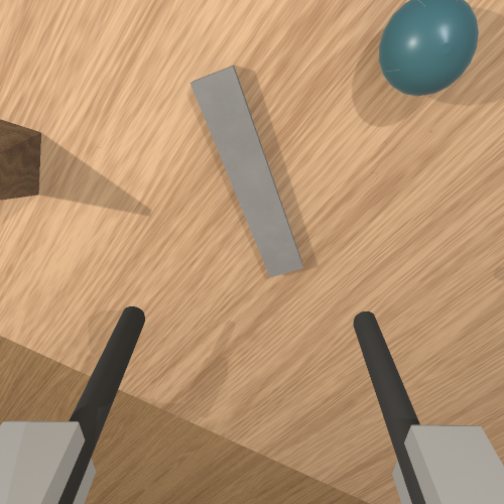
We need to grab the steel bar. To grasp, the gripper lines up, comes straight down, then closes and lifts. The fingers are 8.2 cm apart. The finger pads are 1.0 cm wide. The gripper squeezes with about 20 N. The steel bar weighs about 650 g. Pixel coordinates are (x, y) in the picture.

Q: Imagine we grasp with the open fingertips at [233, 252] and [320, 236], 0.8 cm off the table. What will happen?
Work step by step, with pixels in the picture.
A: Way in: clear.
The fingers overlap it by 0.6 cm from their tips.
Width at the pads: 3.3 cm
Once gripped, the pads press on it about 5° from head-on.
Weight: about 650 g
Center of mass: [254, 185], 6.1 cm horizontally from the middle of where it's gripped
That's more twist than the pads can resist.
Answer: It swings in the fingers, since they grip too far from its center of mass.
